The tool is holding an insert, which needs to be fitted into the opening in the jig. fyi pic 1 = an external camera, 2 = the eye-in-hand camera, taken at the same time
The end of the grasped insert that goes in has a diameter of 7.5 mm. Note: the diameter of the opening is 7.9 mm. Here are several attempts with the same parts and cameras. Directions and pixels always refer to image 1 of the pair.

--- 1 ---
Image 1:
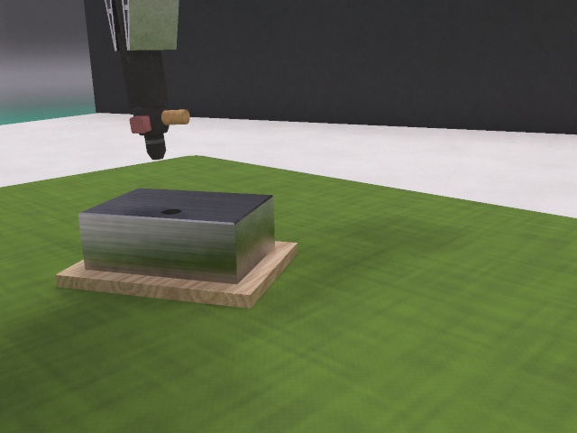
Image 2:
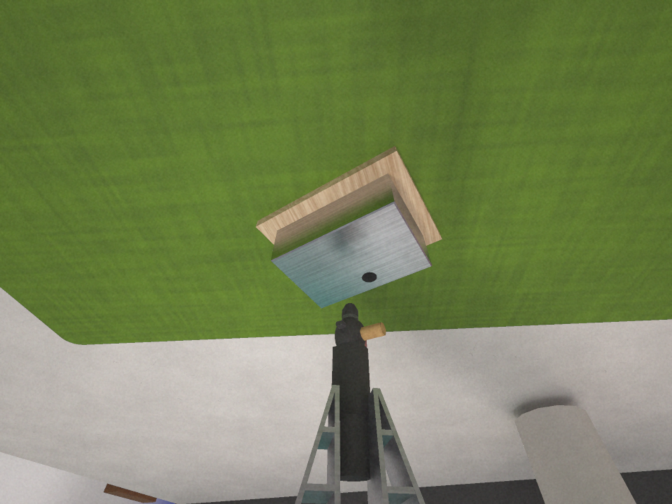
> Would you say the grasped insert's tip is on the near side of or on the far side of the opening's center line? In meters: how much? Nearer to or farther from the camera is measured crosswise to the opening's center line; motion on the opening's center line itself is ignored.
Far side, 0.010 m

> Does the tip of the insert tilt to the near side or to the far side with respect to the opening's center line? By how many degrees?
Far side, 1°

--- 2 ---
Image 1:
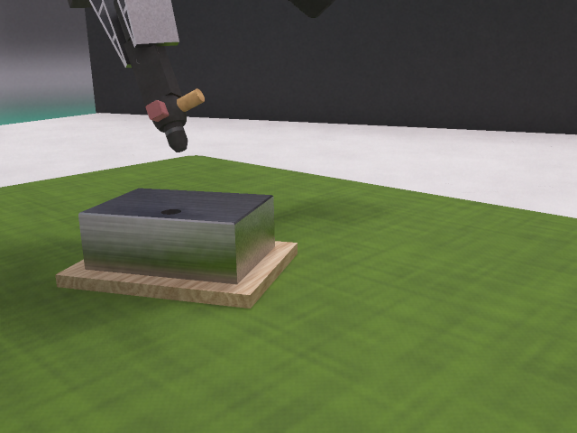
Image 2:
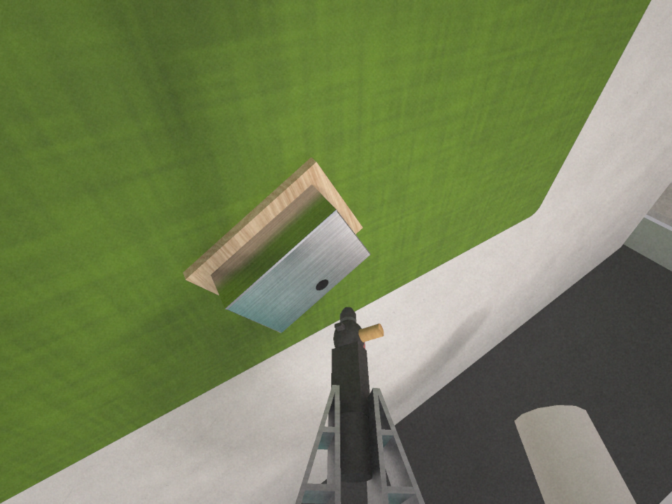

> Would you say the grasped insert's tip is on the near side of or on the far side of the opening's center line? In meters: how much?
Far side, 0.002 m

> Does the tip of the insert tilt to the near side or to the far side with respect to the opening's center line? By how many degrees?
Near side, 28°

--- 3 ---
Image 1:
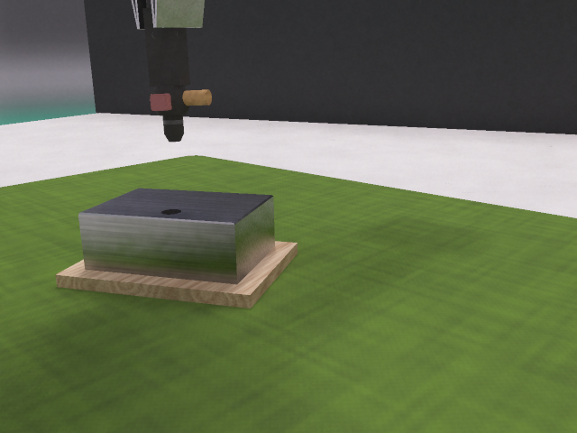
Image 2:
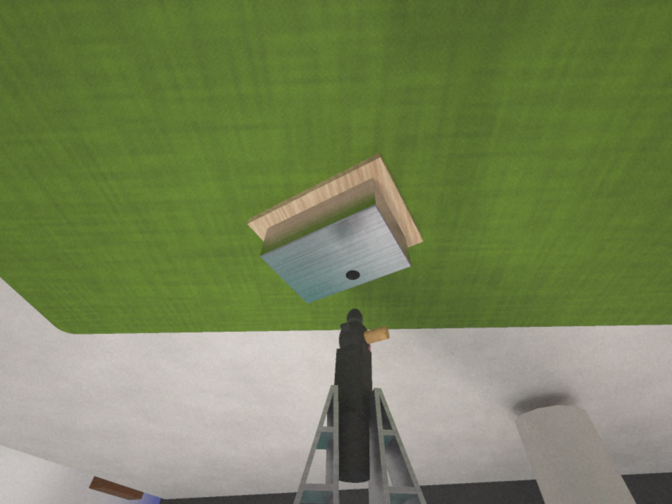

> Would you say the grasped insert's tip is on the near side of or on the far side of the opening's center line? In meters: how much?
Far side, 0.002 m

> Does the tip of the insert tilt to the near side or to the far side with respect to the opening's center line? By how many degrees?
Near side, 3°
